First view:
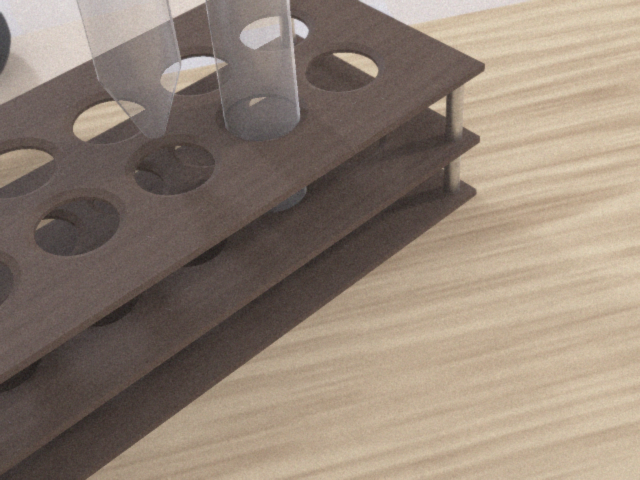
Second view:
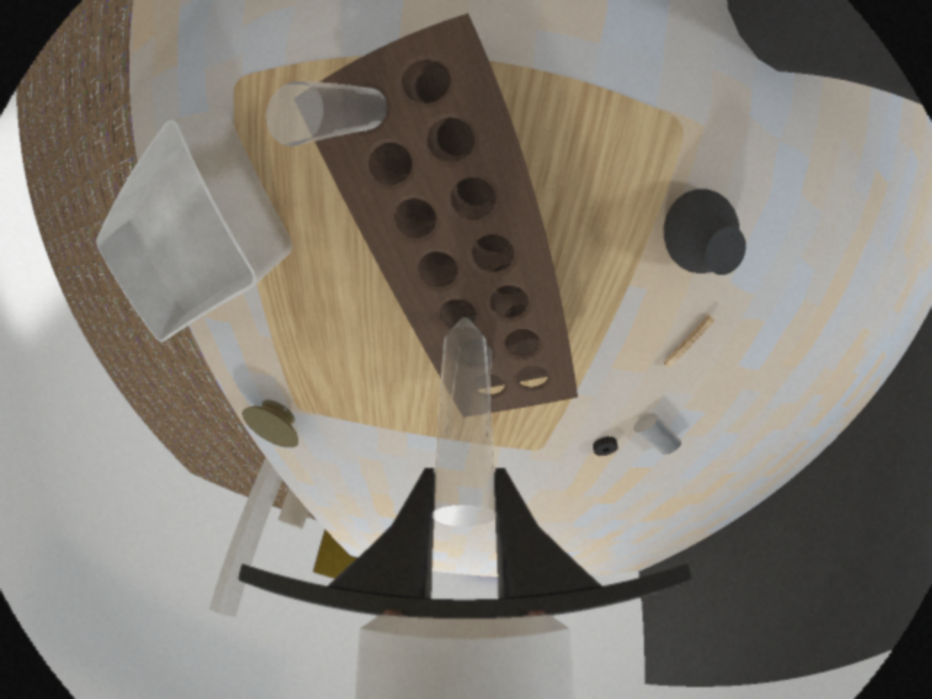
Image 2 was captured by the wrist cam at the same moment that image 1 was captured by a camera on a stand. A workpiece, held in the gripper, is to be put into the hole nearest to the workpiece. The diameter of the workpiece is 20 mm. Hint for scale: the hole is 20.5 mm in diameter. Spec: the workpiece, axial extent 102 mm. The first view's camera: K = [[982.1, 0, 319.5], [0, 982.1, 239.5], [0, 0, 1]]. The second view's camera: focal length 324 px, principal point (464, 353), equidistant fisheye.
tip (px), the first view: (154, 133)
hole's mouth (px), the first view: (173, 164)
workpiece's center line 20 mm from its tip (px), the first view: (137, 61)
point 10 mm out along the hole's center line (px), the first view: (166, 133)
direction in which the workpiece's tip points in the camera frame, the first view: [0.10, 0.77, 0.64]
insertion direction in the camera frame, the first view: [0.06, 0.71, 0.70]
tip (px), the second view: (464, 321)
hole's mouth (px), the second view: (457, 316)
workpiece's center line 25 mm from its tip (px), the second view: (464, 353)
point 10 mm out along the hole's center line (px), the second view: (455, 326)
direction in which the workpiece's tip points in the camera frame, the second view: [0.00, -0.66, 0.75]
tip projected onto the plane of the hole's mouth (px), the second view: (466, 313)
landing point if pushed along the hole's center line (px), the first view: (160, 156)
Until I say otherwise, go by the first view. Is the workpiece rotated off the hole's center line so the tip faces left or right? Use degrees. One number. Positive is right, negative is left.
+1
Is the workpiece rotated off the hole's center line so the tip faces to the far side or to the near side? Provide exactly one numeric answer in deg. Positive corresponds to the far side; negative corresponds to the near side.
-5
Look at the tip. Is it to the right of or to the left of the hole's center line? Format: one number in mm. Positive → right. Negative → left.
-2.8
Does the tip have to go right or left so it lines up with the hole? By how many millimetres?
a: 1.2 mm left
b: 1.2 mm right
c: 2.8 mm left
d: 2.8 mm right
d
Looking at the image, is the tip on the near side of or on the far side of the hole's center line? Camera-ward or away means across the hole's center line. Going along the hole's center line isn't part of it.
far side
